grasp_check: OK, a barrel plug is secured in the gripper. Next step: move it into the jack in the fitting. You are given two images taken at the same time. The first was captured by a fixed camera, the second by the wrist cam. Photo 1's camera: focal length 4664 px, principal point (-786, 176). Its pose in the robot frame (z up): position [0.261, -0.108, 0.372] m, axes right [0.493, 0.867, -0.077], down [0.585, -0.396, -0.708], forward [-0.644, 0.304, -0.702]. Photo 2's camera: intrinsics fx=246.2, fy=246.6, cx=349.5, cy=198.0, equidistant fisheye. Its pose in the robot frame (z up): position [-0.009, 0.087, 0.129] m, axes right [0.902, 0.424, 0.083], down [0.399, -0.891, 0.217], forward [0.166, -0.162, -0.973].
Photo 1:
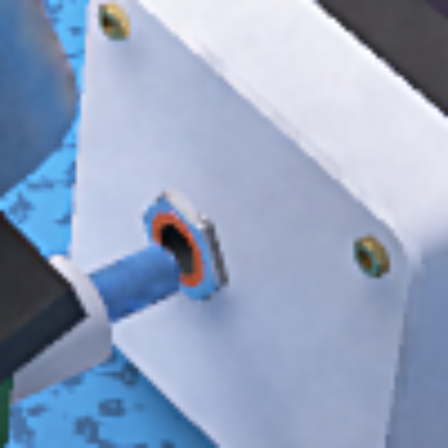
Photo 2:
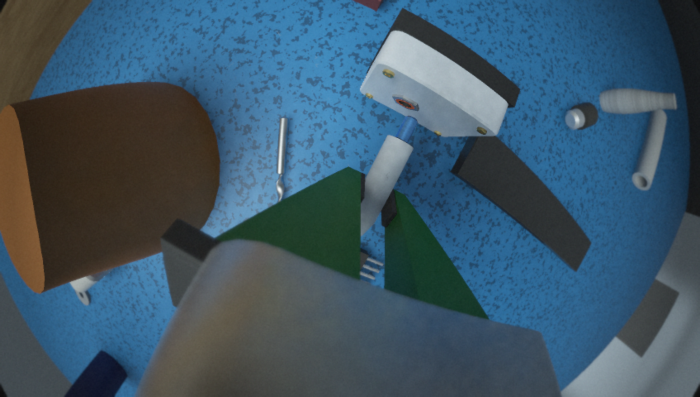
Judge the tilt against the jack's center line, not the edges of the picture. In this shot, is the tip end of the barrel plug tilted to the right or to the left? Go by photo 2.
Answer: It's tilted to the right.
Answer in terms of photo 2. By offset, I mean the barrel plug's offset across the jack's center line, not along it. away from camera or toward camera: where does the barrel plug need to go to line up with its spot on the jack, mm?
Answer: away from camera, 2.7 mm
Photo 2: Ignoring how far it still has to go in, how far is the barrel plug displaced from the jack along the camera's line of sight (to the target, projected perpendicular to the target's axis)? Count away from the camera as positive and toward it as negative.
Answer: -2.7 mm
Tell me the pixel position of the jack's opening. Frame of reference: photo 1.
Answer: (178, 249)
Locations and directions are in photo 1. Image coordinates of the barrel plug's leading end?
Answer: (169, 266)
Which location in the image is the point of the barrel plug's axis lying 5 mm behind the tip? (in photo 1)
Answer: (128, 286)
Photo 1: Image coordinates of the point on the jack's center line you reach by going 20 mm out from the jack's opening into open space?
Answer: (15, 329)
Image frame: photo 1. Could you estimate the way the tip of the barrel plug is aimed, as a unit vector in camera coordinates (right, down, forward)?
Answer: [0.88, -0.38, 0.29]
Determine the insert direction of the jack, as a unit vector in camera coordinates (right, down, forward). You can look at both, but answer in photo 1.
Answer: [0.87, -0.40, 0.30]
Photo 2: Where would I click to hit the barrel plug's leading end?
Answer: (412, 117)
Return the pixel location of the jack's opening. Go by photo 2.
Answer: (405, 104)
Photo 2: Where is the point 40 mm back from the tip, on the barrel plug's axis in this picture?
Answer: (366, 207)
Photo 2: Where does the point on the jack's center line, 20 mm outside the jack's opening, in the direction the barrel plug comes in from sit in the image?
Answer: (384, 147)
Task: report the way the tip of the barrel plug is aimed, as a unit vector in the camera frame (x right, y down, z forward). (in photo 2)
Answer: [0.45, -0.88, -0.16]
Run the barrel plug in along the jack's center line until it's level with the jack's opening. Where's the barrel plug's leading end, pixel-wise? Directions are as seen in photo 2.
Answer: (417, 107)
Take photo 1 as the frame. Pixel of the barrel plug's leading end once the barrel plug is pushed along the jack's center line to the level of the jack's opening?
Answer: (207, 247)
